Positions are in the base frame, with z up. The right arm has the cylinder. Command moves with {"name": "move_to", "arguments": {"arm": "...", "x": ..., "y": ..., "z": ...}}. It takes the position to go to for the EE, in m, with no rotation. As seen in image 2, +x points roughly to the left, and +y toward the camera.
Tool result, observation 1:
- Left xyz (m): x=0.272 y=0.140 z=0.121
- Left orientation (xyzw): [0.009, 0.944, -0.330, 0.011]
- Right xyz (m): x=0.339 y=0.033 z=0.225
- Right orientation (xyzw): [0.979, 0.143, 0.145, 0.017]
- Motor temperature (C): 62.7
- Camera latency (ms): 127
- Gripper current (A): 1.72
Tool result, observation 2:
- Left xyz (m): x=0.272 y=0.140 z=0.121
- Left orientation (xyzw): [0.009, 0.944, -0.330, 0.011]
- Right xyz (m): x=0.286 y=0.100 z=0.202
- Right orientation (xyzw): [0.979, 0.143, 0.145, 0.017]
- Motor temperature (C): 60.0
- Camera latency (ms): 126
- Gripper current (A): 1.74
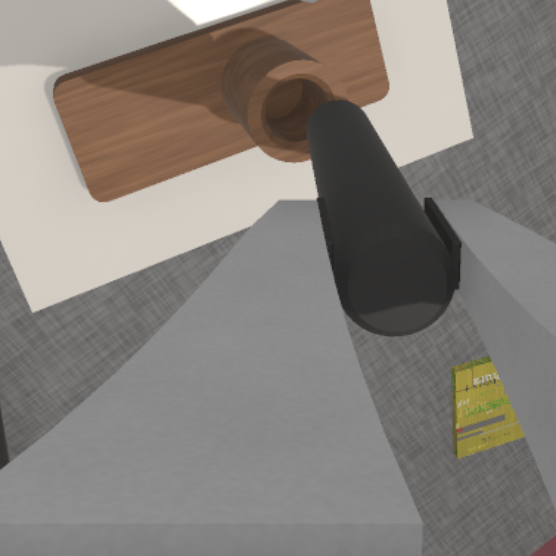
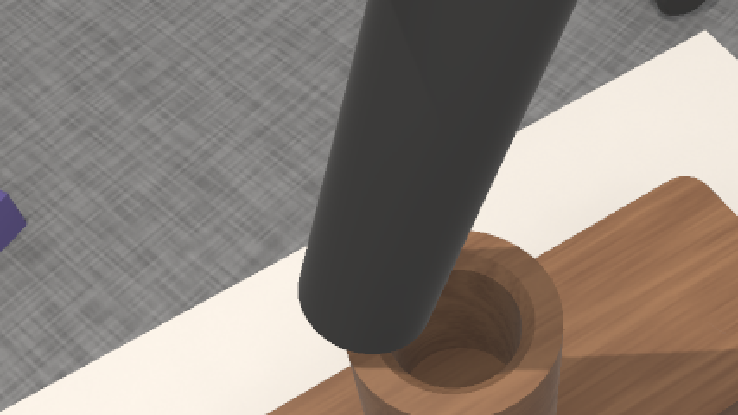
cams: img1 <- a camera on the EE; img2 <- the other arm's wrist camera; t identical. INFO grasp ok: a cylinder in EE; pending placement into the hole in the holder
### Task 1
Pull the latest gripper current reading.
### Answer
1.74 A

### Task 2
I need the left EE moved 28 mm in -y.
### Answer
{"name": "move_to", "arguments": {"arm": "left", "x": 0.272, "y": 0.112, "z": 0.121}}
